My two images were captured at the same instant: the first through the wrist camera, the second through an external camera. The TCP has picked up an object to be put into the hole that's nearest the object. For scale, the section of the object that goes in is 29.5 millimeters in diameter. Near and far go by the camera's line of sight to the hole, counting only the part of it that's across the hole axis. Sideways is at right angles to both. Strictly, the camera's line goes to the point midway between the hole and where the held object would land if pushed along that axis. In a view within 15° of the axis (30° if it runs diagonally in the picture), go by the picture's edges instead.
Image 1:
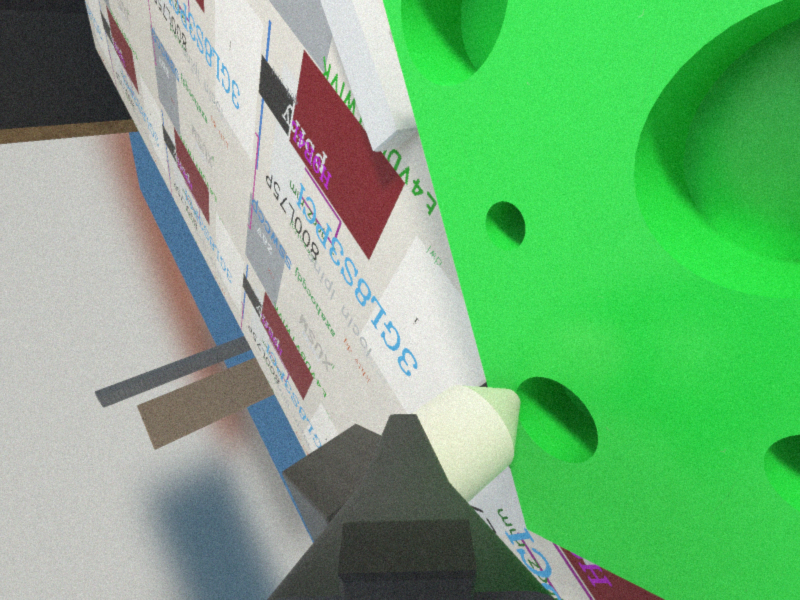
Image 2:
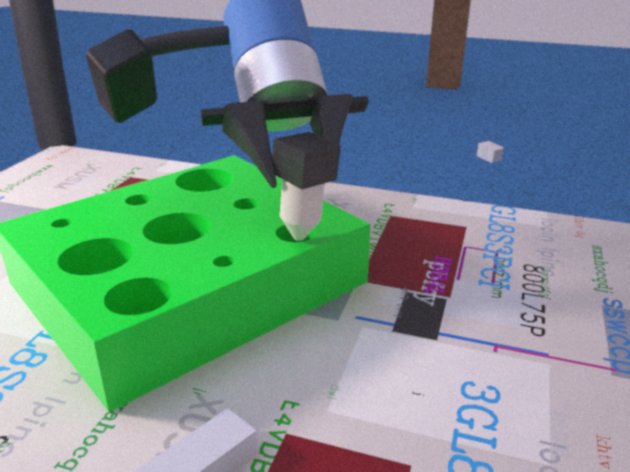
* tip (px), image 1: (511, 398)
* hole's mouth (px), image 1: (553, 419)
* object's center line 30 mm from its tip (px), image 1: (448, 448)
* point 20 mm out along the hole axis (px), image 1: (513, 451)
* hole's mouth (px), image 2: (295, 232)
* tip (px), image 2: (298, 238)
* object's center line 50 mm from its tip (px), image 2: (304, 174)
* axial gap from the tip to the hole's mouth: 2.9 mm
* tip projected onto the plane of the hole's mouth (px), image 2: (298, 241)
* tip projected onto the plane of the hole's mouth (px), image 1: (517, 394)

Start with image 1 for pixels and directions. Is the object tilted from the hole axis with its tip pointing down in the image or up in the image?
up

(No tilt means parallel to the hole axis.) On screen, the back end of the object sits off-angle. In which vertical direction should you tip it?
Up

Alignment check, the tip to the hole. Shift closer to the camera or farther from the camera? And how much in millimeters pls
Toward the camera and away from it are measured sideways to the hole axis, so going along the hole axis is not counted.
closer, 6.2 mm

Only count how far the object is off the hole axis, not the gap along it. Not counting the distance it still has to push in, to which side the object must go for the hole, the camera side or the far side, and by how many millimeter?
To the camera side, 6.2 mm.

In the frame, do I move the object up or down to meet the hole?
down

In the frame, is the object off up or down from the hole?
up

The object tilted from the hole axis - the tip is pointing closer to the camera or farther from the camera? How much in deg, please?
closer, 4°

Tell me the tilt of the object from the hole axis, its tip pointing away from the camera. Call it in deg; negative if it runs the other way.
-4
